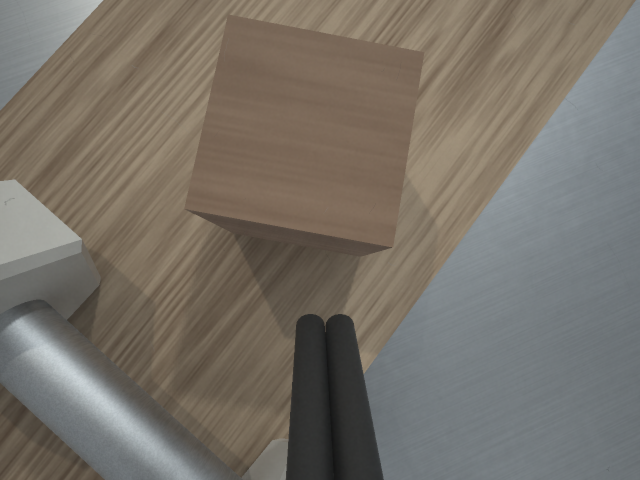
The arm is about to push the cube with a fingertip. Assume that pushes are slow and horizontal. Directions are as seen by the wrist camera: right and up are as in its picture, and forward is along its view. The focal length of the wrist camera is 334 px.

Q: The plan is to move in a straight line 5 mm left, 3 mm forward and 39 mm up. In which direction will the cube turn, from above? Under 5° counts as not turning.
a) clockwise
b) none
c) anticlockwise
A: b

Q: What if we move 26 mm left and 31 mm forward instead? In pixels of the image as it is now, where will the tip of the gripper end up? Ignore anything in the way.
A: (254, 313)

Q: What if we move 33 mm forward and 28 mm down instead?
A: (323, 383)

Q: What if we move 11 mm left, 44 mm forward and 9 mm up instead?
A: (298, 285)

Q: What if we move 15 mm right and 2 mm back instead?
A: (377, 339)

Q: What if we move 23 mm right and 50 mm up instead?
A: (404, 161)

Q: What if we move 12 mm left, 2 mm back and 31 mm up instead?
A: (283, 228)
